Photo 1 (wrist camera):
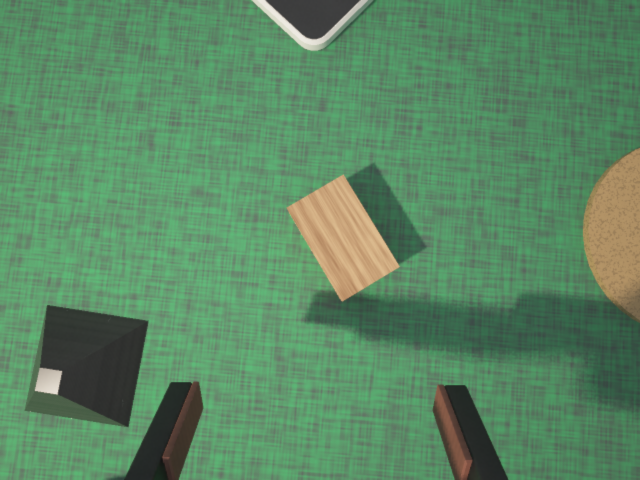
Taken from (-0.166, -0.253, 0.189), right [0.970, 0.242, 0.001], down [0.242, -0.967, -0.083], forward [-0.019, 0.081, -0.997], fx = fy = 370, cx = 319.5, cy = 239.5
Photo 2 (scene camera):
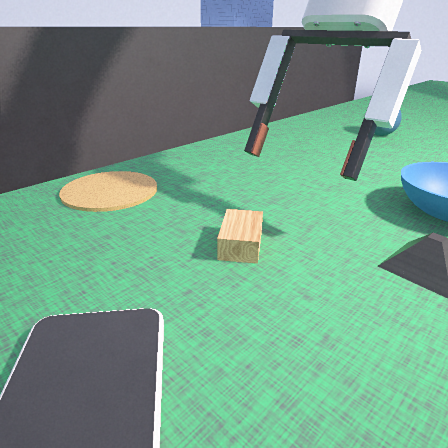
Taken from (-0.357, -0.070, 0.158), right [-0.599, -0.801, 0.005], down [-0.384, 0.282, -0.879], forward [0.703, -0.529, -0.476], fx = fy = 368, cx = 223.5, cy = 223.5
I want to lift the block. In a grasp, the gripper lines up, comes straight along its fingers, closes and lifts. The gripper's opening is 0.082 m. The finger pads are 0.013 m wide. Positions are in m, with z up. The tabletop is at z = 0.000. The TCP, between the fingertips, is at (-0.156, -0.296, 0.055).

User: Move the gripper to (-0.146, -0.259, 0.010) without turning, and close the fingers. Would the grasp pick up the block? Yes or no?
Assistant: No

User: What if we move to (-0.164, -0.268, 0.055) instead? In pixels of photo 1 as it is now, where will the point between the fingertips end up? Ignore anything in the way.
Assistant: (315, 312)

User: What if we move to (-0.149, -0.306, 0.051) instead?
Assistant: (331, 427)
